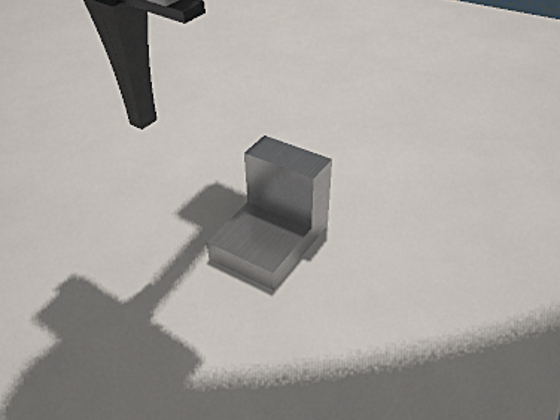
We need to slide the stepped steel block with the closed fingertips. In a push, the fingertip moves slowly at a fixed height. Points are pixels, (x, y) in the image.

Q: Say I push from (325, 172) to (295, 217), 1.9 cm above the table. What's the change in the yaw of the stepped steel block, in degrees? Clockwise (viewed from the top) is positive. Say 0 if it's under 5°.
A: 17
